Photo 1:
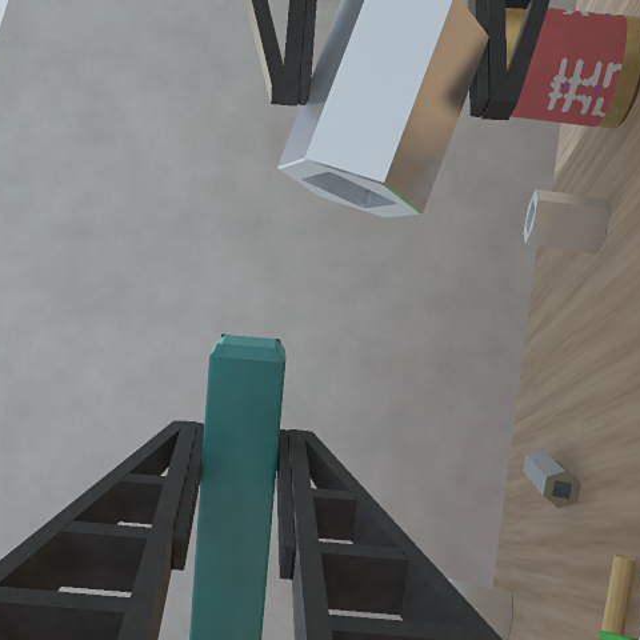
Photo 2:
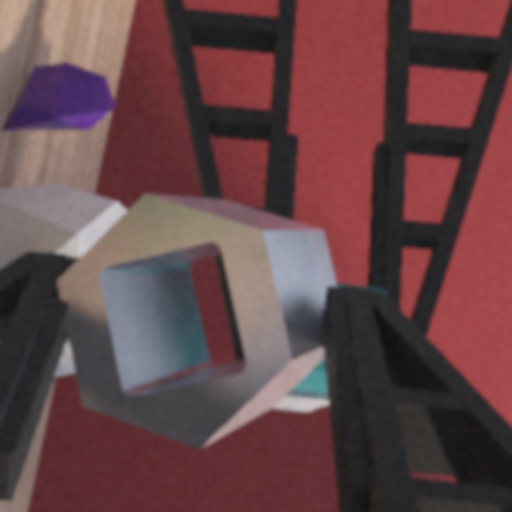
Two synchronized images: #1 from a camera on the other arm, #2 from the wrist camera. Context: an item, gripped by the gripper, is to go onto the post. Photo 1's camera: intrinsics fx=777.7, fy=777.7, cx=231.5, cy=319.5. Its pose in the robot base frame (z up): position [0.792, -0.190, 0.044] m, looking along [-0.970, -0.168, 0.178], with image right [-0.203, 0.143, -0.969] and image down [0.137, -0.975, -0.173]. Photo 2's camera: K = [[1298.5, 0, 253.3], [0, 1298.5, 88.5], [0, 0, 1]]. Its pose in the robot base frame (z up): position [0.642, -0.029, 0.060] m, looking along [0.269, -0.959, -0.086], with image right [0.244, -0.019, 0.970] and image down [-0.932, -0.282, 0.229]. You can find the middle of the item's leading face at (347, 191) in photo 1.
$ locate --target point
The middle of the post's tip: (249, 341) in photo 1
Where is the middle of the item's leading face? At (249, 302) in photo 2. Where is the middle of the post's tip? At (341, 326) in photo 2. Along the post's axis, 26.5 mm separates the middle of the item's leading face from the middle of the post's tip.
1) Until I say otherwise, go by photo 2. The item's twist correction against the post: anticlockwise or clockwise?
The twist correction is clockwise.

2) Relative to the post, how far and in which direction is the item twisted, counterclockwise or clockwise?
It's twisted 18° counterclockwise.

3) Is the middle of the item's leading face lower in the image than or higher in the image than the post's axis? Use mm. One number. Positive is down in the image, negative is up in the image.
-0.6

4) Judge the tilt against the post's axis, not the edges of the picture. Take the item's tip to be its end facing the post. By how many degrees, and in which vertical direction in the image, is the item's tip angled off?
9° up

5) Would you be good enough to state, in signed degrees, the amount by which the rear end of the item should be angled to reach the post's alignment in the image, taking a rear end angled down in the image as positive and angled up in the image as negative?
-9°

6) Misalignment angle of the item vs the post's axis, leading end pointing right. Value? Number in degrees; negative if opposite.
17
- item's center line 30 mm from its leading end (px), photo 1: (410, 24)
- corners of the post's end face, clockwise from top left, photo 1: (221, 333), (280, 338), (280, 349), (216, 344)
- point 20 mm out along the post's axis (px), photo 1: (258, 224)
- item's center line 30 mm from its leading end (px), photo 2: (175, 318)
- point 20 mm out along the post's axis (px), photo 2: (359, 313)
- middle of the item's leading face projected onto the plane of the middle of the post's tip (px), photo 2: (240, 322)
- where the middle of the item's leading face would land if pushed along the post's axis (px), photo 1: (333, 347)

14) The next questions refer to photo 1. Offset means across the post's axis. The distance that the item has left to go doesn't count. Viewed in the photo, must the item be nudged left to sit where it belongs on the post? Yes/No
Yes

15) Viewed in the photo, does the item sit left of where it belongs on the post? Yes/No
No
